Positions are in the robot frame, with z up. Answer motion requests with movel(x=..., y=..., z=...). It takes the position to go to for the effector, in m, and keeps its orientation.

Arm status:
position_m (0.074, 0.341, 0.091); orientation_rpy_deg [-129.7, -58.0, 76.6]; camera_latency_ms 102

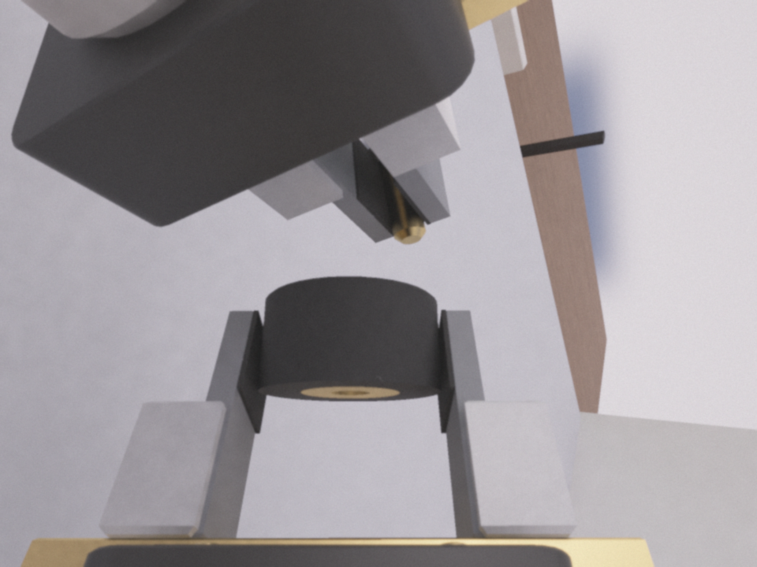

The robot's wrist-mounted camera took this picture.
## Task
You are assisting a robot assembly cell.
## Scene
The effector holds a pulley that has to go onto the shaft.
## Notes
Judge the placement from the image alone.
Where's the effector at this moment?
(0.074, 0.341, 0.091)

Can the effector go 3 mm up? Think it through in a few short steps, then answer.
Now at (0.074, 0.341, 0.091)
Move by (0.000, 0.000, 0.003)
x: 0.074 + 0.000 = 0.074
y: 0.341 + 0.000 = 0.341
z: 0.091 + 0.003 = 0.094
=> movel(x=0.074, y=0.341, z=0.094)
